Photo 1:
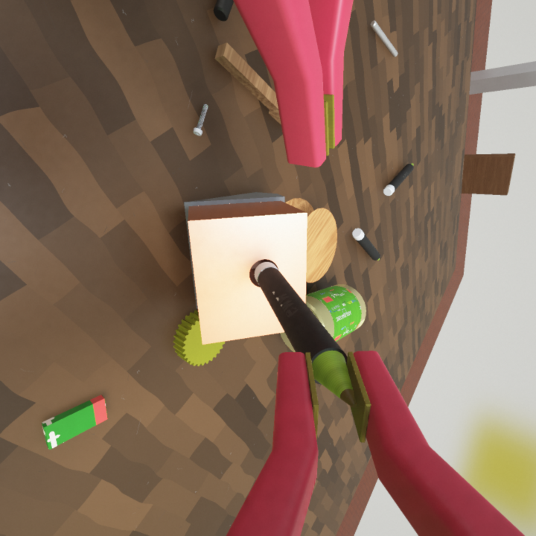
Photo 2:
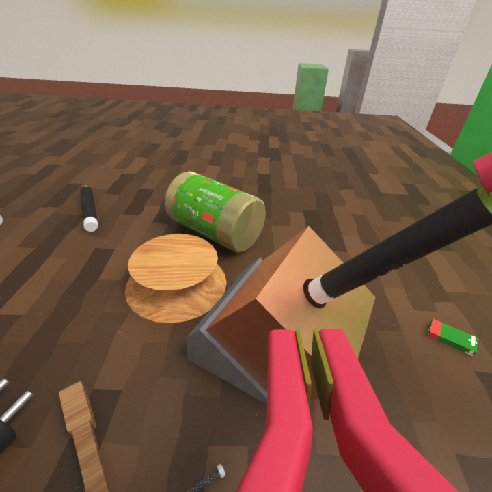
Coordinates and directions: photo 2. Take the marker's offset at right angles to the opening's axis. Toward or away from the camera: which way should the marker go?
Away from the camera
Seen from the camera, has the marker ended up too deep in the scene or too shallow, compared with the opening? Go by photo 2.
Too shallow
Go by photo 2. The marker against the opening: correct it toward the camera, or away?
away
